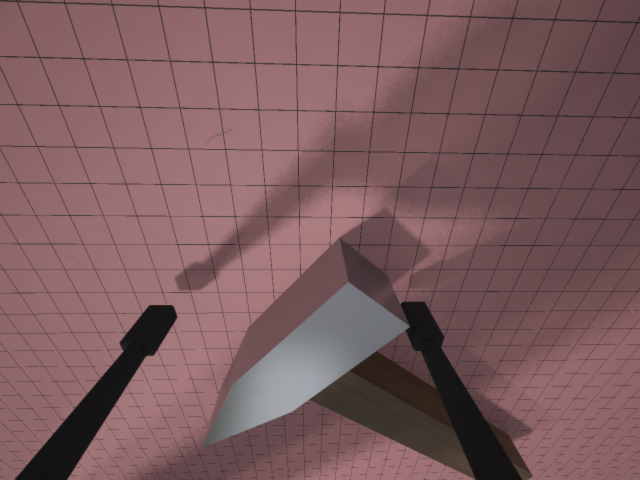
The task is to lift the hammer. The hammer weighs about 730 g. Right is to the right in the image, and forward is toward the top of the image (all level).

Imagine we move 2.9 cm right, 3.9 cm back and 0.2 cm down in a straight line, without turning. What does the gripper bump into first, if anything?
The hammer
